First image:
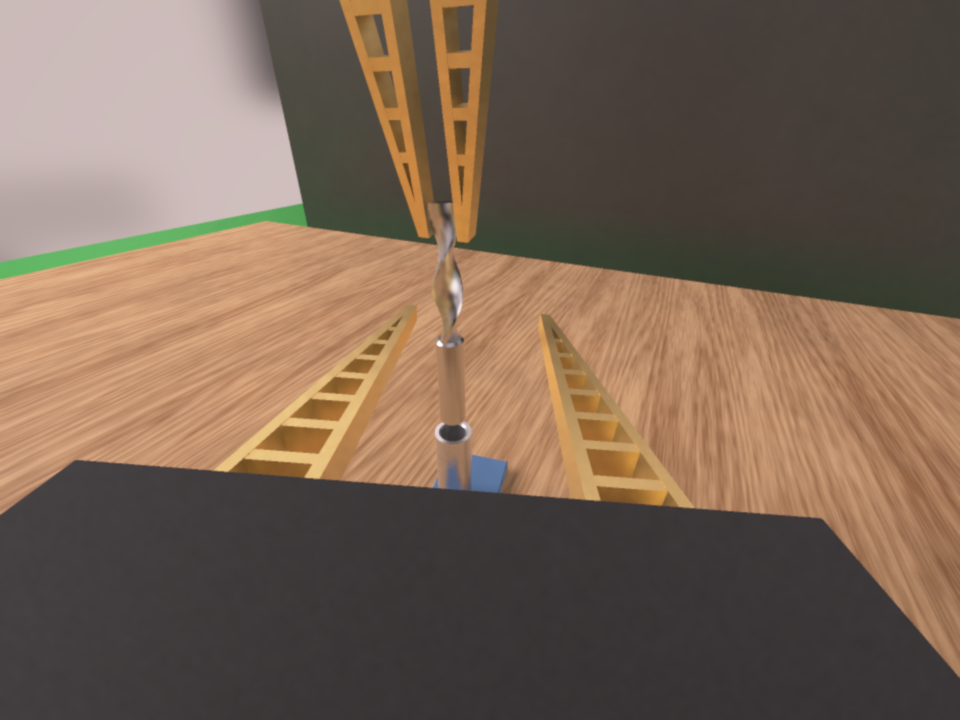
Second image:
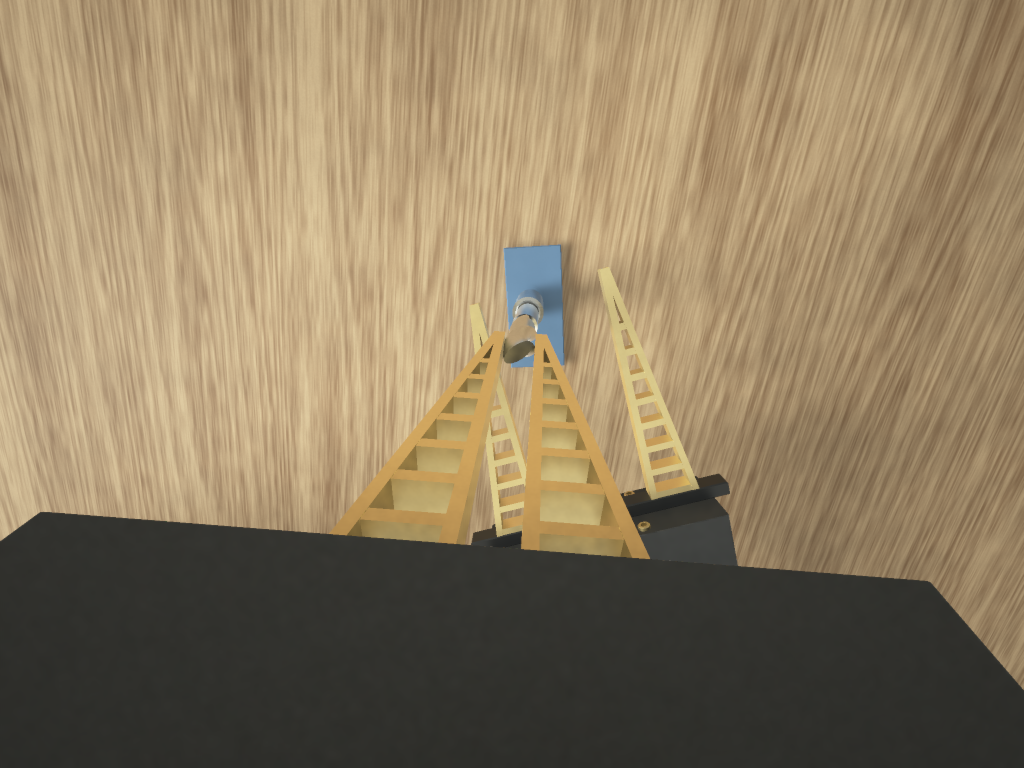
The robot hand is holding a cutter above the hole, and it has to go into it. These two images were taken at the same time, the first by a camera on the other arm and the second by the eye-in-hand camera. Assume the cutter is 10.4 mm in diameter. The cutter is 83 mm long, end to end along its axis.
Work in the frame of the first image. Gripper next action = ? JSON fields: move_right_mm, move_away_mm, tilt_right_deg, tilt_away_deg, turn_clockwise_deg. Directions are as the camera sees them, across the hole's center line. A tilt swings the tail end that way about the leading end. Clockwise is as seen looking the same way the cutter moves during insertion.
{"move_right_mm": -0.1, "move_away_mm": -0.1, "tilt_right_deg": 0, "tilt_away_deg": 0, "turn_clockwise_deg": 0}

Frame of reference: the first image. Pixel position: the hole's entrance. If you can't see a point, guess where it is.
(453, 431)

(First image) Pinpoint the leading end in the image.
(453, 418)

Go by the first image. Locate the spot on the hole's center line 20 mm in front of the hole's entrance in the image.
(451, 392)

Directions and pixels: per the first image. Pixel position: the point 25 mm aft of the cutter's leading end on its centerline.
(450, 366)

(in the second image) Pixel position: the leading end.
(527, 314)

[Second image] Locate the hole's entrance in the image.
(527, 312)

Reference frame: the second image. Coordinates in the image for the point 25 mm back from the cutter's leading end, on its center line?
(525, 322)

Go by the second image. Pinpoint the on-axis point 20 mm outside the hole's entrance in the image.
(526, 318)

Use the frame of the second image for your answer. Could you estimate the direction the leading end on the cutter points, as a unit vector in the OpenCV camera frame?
[0.05, -0.30, 0.95]

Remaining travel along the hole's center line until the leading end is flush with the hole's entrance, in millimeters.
6.6 mm

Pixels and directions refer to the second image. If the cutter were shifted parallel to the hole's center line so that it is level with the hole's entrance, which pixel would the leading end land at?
(528, 312)

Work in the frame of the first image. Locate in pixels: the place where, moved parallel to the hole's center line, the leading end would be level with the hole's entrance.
(453, 431)
